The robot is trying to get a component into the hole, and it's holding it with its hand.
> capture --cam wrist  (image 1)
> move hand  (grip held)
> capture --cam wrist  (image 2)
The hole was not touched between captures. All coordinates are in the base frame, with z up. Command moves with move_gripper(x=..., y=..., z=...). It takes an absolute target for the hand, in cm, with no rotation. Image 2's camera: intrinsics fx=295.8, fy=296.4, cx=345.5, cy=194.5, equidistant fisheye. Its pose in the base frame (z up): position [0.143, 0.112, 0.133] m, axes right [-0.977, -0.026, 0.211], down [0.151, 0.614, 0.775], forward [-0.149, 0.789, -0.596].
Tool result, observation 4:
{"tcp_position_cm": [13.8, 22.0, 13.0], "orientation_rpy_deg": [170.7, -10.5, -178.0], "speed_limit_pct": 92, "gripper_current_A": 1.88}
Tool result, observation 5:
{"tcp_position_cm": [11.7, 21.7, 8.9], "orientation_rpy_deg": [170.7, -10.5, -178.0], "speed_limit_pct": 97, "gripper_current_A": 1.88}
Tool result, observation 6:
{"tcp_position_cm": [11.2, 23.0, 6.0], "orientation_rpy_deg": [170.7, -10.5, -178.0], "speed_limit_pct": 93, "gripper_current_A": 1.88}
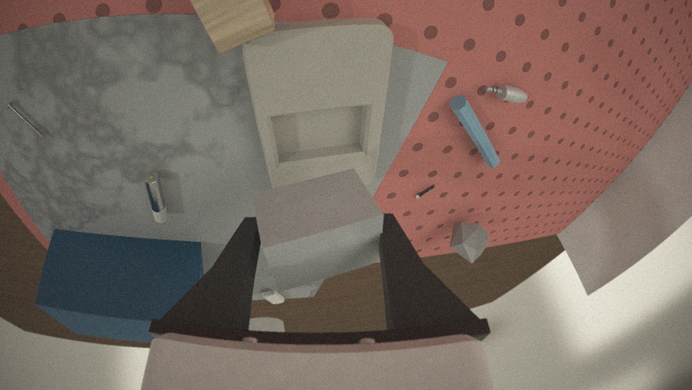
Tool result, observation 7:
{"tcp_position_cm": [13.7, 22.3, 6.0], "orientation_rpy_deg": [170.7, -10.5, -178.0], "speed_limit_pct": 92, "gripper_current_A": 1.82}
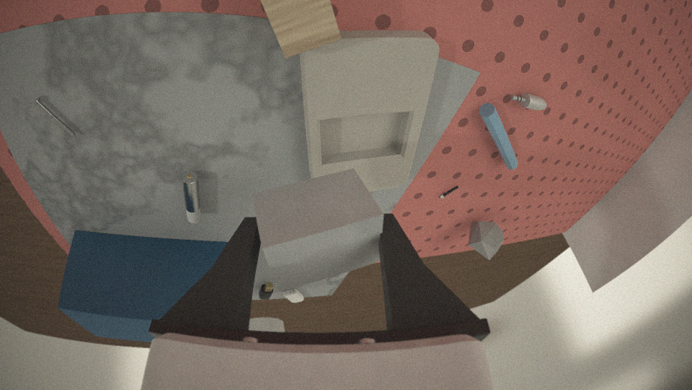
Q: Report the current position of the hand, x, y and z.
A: [13.7, 22.3, 6.0]
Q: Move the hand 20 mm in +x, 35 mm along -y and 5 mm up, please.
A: move_gripper(x=15.7, y=18.8, z=6.5)
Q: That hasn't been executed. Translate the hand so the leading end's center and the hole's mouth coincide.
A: move_gripper(x=9.9, y=22.1, z=2.2)
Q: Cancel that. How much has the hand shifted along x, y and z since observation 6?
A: [2.5, -0.7, 0.0]
